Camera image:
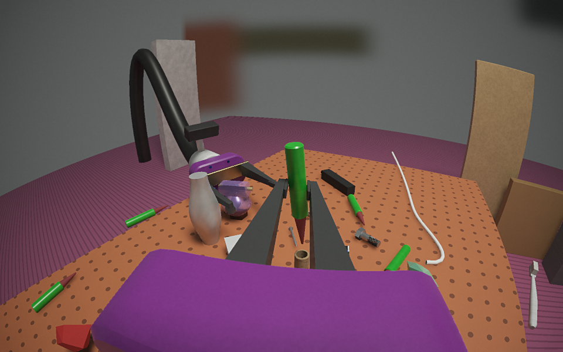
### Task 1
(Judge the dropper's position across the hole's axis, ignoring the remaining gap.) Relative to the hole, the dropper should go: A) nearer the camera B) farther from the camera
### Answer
B
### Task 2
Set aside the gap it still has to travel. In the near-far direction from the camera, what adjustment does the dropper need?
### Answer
Move it farther from the camera.
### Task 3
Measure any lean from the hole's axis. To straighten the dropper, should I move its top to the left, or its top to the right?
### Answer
Top to the right
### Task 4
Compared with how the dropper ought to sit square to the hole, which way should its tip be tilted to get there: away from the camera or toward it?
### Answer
Toward it
